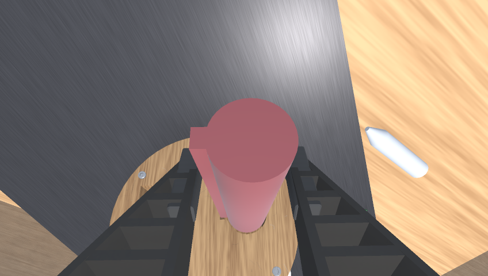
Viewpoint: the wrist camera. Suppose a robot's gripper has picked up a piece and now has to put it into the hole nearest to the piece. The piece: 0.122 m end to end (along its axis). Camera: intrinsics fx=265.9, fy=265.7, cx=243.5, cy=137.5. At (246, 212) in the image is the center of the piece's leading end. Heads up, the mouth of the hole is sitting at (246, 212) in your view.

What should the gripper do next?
It's lined up and straight, so push it straight in.
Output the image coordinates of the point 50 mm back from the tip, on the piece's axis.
(247, 195)
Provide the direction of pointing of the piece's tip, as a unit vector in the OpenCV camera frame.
[0.00, 0.43, 0.90]
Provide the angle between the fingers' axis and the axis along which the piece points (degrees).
63.3°
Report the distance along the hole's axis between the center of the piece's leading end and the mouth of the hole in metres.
Can't tell exactly from nearly end-on: about 0.0000 to 0.0110 m. A side view would help.
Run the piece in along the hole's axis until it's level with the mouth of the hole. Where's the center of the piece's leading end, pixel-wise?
(246, 212)
